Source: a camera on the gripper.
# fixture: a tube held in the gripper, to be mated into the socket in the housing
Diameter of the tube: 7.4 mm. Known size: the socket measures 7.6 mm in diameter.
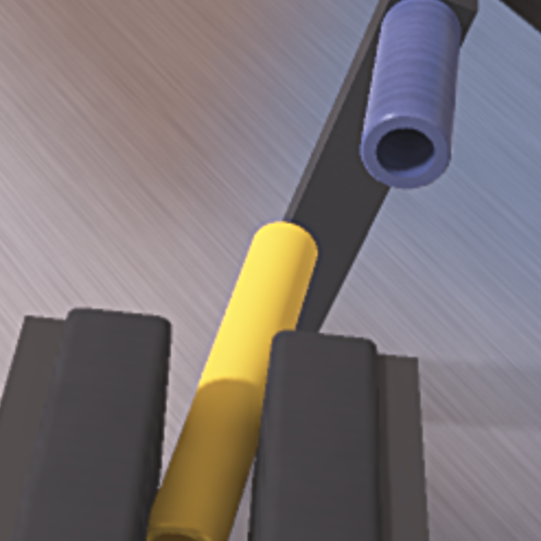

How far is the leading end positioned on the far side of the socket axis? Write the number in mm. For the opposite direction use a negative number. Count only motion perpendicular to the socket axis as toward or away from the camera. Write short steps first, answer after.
Leading end at (285, 249), socket at (405, 153)
Gap along the axis ≈ 27.2 mm
Pushed straight in, it lands at (314, 123)
Its miss has a component of 13.5 px closer to the camera
Scale that way ≈ 6.63 px/mm
Offset = 13.5 / 6.63 = 2.0 mm
=> -2.0

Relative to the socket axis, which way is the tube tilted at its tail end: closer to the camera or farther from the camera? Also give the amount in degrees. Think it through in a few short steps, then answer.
Leading end at (285, 249)
30 mm back along its center line: (221, 434)
If it were straight, that would be at (241, 435)
The difference has a component of 3.0 px farther from the camera
At about 7.38 px/mm, that's 3.0 / 7.38 = 0.4 mm
Its tail end leans asin(0.4 / 30) = 1° that way, so its leading end points closer to the camera
=> Farther, 1°

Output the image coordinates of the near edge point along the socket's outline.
(410, 128)

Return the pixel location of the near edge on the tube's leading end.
(288, 223)

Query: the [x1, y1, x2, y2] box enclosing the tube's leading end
[253, 222, 317, 275]

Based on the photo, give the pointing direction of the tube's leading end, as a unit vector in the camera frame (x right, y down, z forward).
[0.23, -0.61, 0.76]

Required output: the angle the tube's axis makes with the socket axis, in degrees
4°
